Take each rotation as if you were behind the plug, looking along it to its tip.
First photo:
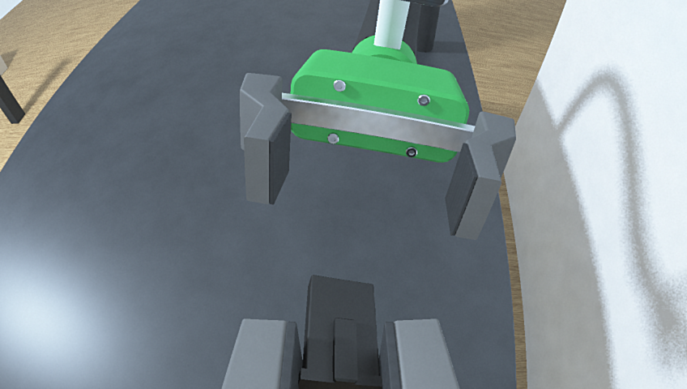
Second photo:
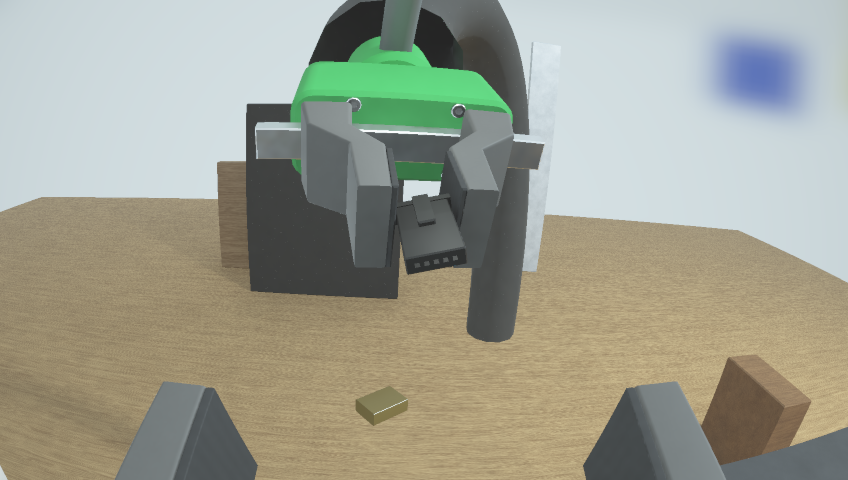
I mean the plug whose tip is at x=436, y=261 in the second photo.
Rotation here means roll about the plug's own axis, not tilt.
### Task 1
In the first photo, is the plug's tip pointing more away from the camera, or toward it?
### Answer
Away
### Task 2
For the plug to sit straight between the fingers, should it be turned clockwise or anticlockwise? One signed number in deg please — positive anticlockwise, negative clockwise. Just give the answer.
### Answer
+14
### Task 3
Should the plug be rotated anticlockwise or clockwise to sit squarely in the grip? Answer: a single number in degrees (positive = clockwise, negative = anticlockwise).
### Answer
-14
